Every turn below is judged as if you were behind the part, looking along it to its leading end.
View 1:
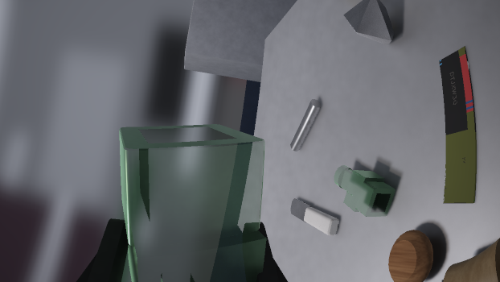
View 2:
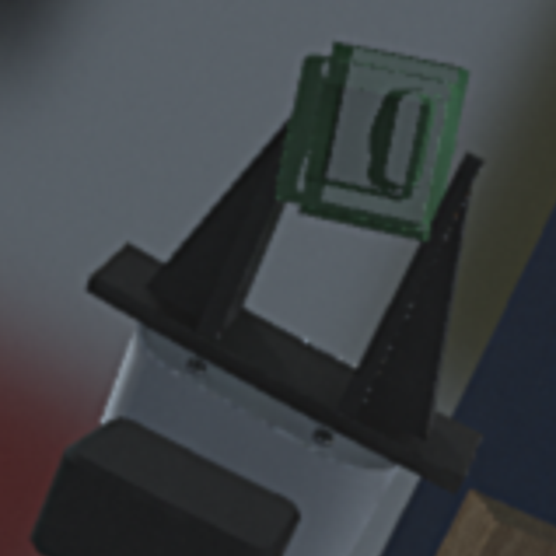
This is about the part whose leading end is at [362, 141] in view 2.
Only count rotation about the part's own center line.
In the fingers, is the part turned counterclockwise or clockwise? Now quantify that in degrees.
clockwise, 15 degrees
